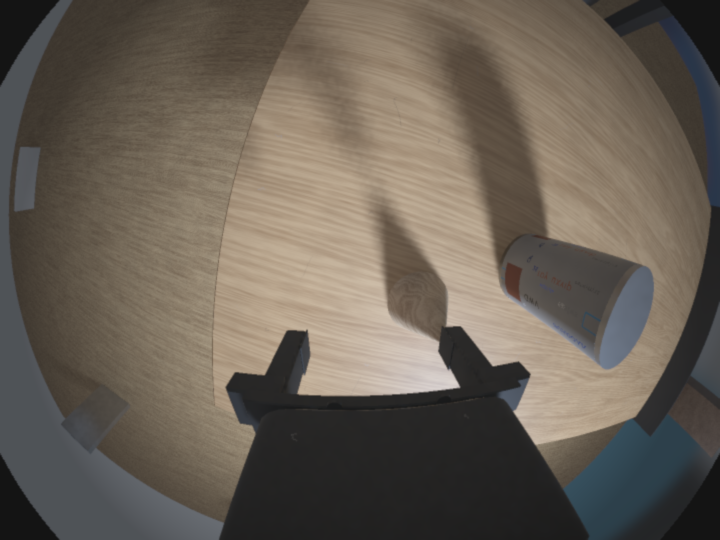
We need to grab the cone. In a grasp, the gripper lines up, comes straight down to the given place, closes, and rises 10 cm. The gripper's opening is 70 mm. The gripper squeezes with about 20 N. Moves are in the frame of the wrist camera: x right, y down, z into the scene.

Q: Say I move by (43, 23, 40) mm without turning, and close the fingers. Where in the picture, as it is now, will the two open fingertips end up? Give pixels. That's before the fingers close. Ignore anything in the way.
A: (383, 357) and (474, 350)

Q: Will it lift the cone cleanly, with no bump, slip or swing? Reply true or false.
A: false
